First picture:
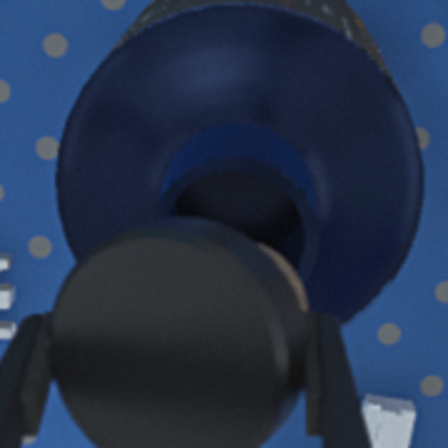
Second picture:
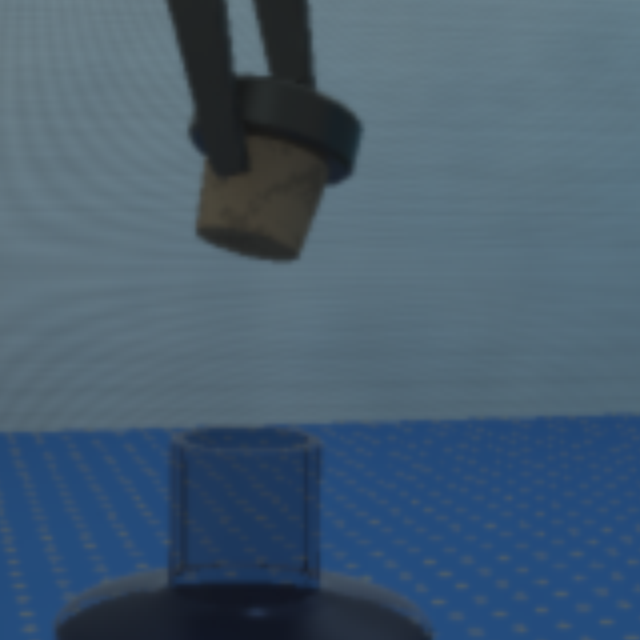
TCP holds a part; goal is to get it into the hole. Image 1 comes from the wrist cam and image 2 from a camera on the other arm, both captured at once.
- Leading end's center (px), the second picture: (247,244)
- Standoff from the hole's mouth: 32.7 mm
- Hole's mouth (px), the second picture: (246,438)
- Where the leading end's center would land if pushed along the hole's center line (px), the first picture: (246,235)
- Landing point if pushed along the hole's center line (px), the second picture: (244,440)
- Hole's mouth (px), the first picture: (234,239)

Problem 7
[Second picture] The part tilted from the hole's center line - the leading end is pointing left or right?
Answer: Left

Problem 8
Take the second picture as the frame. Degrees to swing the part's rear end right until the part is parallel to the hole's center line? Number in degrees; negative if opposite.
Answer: -13
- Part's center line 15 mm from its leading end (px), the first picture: (194,337)

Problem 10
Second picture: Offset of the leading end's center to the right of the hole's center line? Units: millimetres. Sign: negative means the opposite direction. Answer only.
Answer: -0.3

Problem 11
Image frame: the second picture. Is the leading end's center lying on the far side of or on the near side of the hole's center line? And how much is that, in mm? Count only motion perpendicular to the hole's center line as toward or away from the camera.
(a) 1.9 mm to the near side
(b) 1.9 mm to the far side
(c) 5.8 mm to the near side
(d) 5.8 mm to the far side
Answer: a

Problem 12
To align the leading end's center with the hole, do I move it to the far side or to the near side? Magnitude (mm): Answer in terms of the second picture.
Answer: 1.9 mm to the far side
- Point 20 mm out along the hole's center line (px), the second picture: (247,319)
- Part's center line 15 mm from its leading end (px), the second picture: (268,160)
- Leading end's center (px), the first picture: (241,308)

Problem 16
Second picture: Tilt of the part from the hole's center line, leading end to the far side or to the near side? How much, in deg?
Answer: 16 deg to the near side

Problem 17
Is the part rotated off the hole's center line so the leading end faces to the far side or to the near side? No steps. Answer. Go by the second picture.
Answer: Near side
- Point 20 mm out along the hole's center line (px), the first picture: (229,281)
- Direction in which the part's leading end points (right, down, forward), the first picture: [0.34, -0.15, 0.93]

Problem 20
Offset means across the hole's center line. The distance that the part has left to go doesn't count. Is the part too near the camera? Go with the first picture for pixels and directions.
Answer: Yes

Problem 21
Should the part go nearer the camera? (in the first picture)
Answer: No
